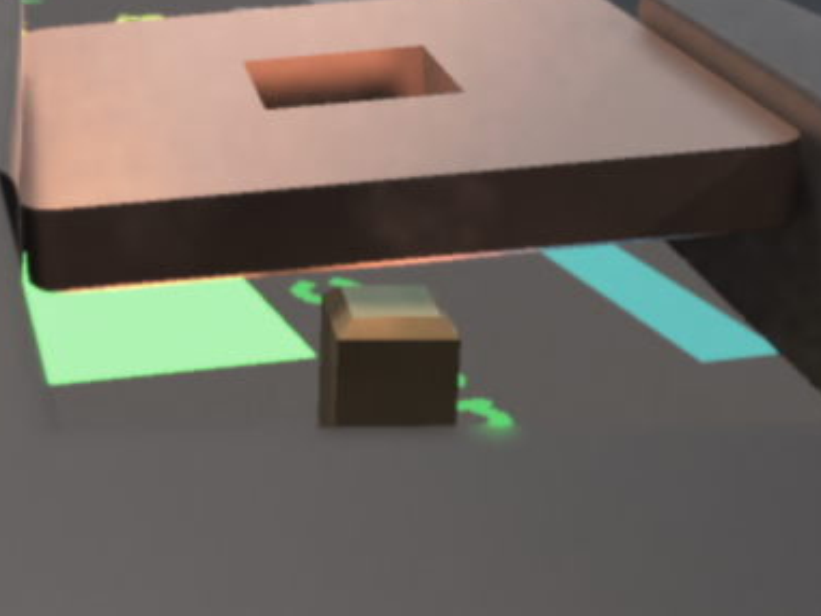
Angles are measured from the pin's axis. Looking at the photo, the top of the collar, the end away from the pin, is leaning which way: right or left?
left
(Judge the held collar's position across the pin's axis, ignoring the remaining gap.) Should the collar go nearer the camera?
No
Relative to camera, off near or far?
Near
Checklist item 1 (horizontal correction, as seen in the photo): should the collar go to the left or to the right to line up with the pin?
Right
